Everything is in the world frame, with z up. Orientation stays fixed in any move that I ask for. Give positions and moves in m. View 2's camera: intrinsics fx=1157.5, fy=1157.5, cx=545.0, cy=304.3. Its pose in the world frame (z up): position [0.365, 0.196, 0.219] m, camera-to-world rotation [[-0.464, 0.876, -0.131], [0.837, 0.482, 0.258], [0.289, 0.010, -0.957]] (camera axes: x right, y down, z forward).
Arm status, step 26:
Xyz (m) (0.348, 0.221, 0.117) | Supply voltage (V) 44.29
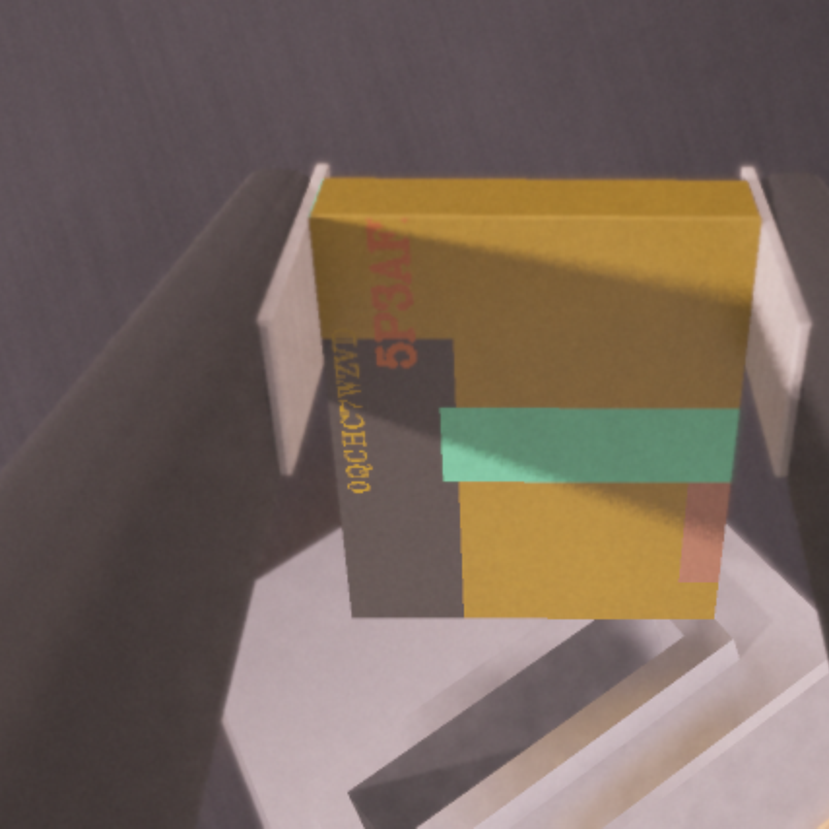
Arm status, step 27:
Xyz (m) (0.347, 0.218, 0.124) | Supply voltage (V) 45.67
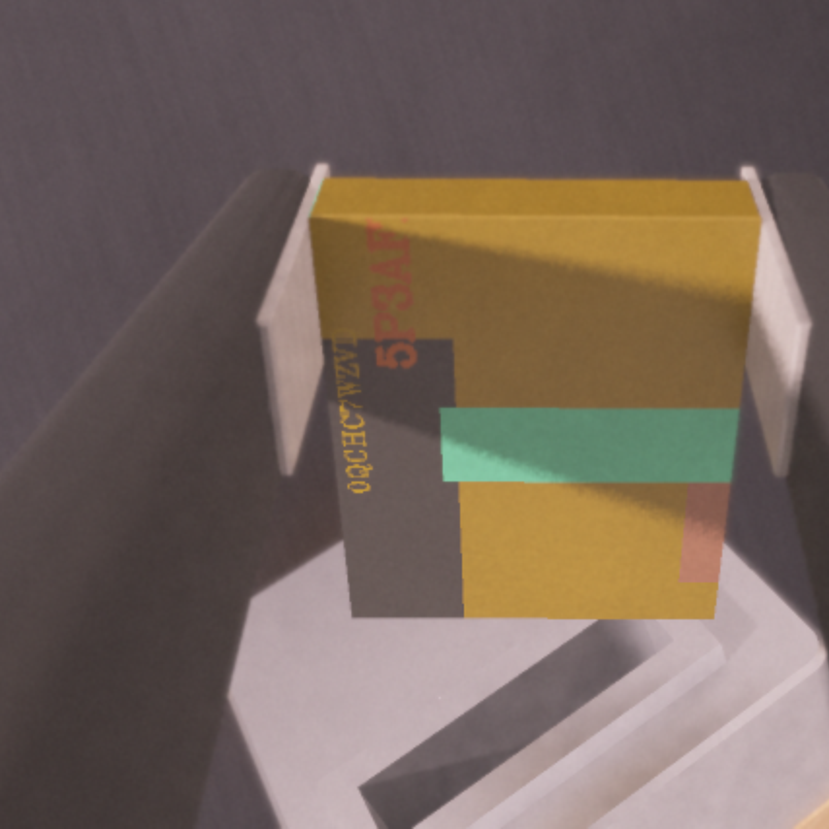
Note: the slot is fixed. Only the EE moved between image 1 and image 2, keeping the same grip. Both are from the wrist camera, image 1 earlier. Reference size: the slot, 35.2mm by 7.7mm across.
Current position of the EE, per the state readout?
(0.347, 0.218, 0.124)
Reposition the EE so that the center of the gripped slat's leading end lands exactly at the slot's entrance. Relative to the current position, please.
(0.012, 0.008, -0.008)
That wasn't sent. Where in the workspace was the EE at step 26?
(0.348, 0.221, 0.117)
